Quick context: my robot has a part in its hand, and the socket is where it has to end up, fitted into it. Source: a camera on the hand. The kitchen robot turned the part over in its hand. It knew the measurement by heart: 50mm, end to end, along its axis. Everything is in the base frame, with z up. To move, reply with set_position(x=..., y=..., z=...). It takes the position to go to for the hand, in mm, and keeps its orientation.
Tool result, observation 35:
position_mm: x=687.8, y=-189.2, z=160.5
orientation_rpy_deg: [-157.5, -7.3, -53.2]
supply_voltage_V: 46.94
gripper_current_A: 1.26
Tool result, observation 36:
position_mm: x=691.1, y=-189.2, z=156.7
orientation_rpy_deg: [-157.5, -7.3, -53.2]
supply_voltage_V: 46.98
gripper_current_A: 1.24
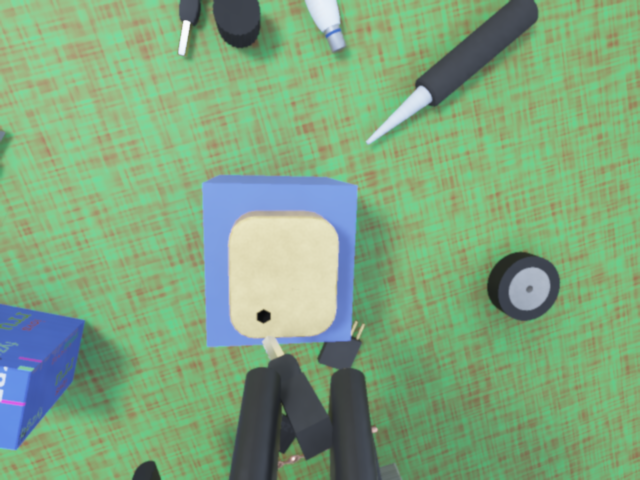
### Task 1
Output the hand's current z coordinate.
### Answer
156.7 mm

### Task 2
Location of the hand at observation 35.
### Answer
x=687.8, y=-189.2, z=160.5
